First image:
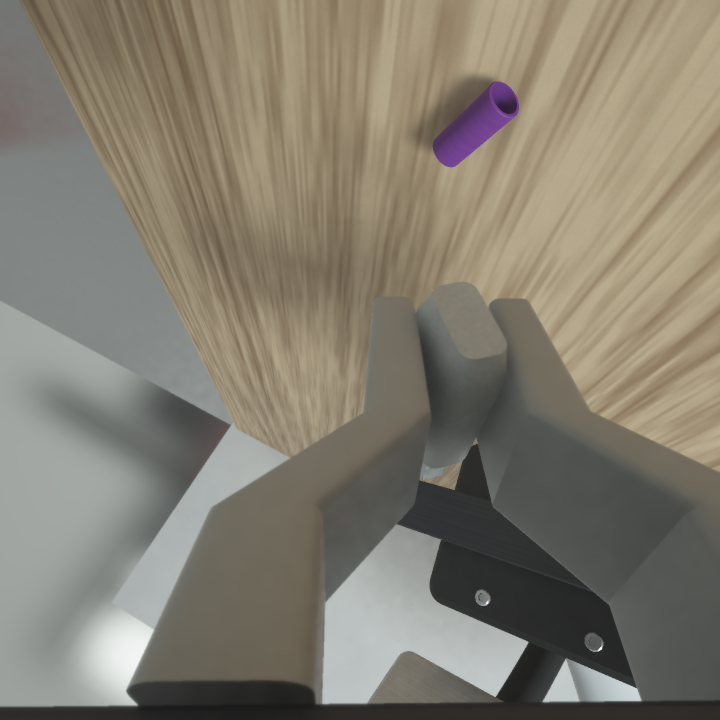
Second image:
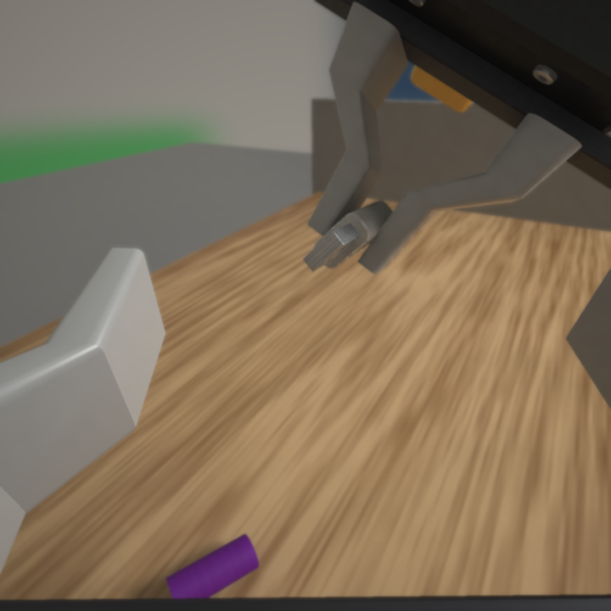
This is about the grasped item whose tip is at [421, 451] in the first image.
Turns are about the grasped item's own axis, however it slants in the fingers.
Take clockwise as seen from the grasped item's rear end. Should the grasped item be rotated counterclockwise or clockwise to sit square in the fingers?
clockwise

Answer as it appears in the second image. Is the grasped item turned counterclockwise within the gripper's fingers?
no

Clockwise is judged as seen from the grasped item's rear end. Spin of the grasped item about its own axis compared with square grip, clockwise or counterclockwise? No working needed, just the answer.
counterclockwise

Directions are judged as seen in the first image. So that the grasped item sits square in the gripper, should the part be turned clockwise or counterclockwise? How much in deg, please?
clockwise, 16 degrees
